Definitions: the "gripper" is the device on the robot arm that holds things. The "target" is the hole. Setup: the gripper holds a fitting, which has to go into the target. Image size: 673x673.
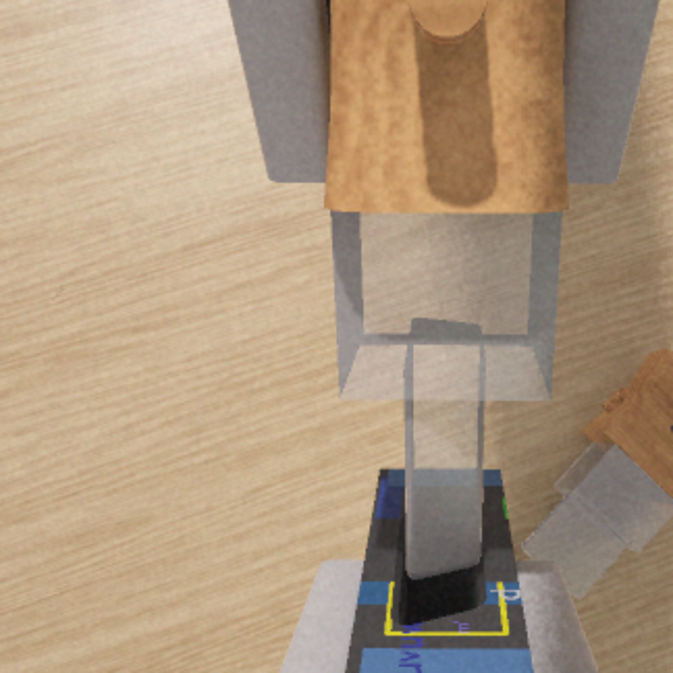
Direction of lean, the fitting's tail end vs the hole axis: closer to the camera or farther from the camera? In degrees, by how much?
0 degrees
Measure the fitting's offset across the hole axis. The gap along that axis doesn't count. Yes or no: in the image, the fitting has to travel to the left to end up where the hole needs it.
Yes
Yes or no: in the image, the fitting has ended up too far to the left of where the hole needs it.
No
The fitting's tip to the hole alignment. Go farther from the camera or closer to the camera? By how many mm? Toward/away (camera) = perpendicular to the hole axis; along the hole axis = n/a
Closer, 6.5 mm
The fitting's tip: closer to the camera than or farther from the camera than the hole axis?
Farther
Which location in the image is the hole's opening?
(439, 563)
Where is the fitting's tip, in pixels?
(444, 531)
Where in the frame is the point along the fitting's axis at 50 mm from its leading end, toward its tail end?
(446, 194)
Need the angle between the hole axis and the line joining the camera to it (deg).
61 degrees
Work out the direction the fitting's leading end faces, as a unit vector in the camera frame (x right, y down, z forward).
[0.00, 0.91, 0.42]
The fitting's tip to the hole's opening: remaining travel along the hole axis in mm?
2.1 mm
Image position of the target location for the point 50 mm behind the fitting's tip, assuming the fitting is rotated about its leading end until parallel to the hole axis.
(446, 194)
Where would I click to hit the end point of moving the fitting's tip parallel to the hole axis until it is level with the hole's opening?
(444, 543)
